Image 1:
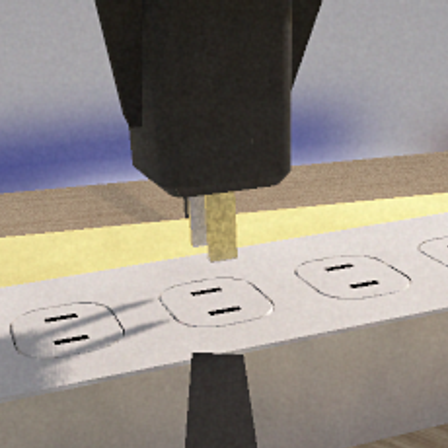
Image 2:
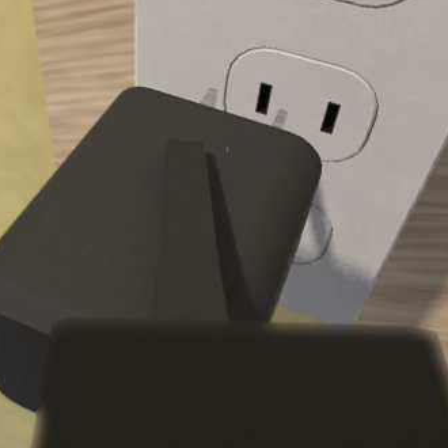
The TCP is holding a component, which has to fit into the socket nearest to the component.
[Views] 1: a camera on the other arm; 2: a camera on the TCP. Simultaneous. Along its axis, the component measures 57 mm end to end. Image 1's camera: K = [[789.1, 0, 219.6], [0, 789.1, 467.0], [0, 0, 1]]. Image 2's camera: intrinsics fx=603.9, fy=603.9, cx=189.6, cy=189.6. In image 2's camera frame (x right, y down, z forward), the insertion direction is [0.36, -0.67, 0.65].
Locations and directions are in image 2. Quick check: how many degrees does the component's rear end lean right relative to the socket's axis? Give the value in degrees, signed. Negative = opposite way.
-1.2
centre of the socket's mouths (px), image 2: (296, 108)
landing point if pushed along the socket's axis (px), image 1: (215, 288)
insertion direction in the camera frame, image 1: [0.06, 0.83, 0.55]

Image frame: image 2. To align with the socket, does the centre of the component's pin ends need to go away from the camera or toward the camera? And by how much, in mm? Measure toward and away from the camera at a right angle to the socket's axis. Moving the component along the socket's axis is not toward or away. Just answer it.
1.3 mm away

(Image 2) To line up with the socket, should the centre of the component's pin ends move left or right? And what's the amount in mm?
7.8 mm right

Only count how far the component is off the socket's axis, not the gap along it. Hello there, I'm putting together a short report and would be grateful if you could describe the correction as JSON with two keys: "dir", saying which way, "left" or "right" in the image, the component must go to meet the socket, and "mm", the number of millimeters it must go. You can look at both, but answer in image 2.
{"dir": "right", "mm": 7.8}
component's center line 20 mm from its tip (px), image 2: (205, 186)

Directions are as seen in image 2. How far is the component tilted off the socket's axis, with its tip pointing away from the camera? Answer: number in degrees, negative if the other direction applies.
0.7
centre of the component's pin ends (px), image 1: (213, 252)
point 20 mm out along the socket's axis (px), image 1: (209, 209)
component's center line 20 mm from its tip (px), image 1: (208, 159)
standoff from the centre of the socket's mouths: 8.3 mm
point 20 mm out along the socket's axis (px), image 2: (266, 180)
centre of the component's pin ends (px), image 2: (246, 112)
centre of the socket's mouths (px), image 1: (215, 300)
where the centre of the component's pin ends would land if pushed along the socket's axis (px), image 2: (260, 85)
